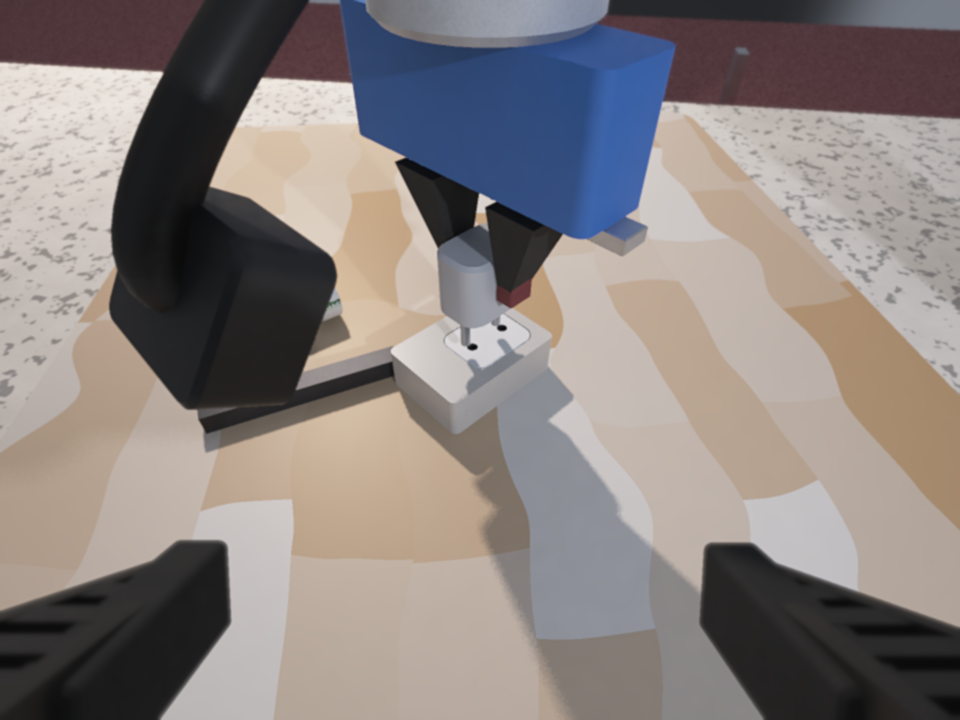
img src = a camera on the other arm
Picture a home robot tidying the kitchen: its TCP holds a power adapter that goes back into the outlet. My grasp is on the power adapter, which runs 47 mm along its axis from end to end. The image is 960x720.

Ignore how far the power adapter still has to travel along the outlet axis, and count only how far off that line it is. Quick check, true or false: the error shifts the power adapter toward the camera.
True
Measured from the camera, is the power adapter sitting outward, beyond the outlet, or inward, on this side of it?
Inward
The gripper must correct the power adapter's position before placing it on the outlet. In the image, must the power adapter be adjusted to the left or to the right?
To the right
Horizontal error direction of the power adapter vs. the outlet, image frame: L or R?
L
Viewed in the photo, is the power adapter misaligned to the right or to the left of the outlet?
Left
